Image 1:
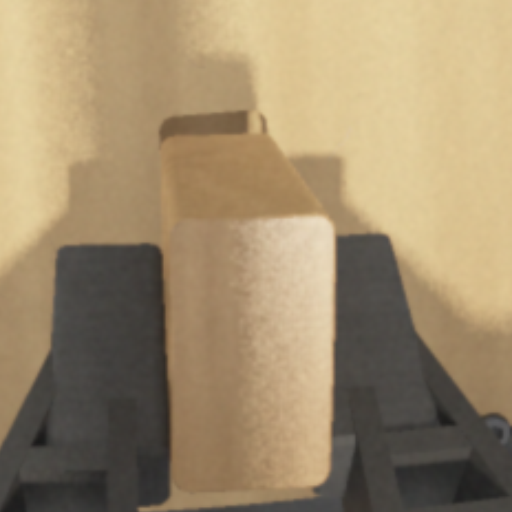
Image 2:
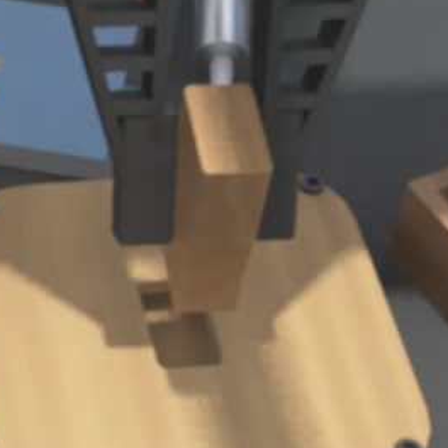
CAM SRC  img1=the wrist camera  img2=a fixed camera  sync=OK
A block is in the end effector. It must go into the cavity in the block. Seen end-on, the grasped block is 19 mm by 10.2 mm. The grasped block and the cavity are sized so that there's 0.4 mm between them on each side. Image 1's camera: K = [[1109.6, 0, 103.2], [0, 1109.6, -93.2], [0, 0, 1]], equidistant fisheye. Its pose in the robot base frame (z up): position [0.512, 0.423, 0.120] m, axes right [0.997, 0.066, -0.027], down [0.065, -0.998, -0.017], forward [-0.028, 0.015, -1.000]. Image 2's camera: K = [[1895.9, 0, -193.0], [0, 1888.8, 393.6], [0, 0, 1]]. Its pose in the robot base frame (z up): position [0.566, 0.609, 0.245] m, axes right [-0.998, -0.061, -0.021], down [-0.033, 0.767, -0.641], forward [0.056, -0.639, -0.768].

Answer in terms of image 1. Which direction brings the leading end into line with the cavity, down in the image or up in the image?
Down
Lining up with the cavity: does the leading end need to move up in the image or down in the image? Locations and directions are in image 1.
Down
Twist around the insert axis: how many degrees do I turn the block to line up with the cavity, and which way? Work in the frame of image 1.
3°, counterclockwise
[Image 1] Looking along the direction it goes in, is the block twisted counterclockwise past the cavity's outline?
No.
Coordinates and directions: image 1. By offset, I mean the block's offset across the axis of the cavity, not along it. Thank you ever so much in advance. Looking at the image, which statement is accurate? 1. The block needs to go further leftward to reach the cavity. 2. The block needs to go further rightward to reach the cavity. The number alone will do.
2
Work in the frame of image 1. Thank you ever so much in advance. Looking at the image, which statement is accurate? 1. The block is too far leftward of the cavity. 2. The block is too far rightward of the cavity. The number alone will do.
1
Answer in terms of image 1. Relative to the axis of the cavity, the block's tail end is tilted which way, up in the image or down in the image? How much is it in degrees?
1° up
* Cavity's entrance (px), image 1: (218, 207)
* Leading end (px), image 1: (219, 237)
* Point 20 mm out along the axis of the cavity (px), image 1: (235, 265)
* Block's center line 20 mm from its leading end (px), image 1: (238, 307)
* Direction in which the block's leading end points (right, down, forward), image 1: [0.03, 0.04, 1.00]
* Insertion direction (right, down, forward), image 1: [0.03, 0.02, 1.00]
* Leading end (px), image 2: (197, 267)
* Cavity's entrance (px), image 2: (179, 322)
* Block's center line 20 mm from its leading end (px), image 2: (216, 179)
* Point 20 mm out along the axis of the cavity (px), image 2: (196, 237)
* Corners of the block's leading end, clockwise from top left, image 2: (157, 226), (219, 224), (239, 311), (174, 313)
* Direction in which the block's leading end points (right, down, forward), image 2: [0.02, 0.62, 0.78]
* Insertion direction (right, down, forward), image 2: [0.02, 0.64, 0.77]
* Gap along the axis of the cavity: 13.8 mm
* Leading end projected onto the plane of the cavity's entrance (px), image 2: (186, 325)
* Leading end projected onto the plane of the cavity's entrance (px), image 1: (209, 200)
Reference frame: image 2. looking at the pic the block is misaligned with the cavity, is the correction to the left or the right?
to the left
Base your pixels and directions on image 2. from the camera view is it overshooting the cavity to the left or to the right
to the right
